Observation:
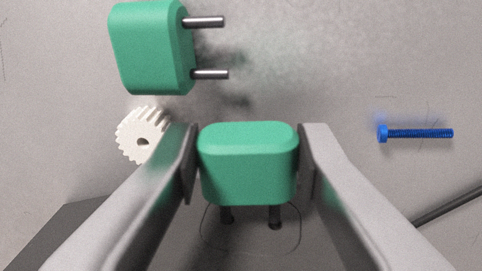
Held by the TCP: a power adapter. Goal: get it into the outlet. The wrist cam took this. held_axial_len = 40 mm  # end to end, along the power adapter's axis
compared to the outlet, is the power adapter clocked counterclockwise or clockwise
counterclockwise
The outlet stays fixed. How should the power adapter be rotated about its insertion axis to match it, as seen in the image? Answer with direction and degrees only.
clockwise 8 degrees
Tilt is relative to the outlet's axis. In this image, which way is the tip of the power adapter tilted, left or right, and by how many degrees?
Right, 2 degrees
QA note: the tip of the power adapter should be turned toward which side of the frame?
Left
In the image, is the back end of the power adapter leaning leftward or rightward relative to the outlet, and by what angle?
Leftward, 2°
